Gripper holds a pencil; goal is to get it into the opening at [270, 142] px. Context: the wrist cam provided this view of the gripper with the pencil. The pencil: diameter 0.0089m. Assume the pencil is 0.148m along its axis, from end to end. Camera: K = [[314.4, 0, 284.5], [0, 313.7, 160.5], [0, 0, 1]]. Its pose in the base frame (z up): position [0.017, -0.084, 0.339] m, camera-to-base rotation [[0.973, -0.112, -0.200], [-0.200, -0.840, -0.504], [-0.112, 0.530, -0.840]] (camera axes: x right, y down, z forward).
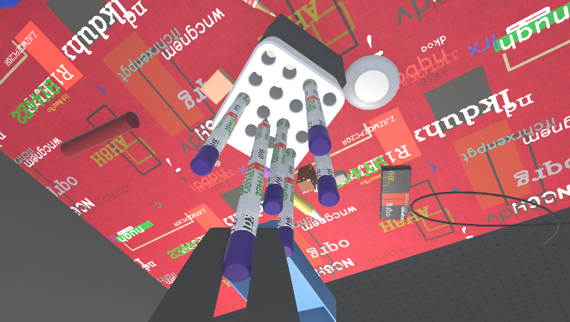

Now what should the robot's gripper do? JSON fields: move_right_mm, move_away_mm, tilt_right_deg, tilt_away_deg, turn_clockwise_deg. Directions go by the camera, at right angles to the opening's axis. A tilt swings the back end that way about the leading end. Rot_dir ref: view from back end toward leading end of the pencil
{"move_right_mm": 7.4, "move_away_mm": 21.2, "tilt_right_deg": -2, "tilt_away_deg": 1, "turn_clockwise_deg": 0}

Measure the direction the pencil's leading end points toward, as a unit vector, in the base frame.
[-0.13, -0.11, -0.99]

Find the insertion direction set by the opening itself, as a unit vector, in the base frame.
[-0.10, -0.10, -0.99]

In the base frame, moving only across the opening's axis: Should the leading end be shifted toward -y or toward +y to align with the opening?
-y
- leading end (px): (266, 117)
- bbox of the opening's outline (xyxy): [264, 136, 277, 148]
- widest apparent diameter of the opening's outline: 13 px
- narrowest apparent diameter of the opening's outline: 12 px
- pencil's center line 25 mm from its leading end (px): (264, 129)
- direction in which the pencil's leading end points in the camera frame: [0.00, -0.42, 0.91]
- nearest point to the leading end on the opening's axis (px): (269, 147)
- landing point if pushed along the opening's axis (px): (267, 114)
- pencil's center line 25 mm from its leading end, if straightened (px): (262, 130)
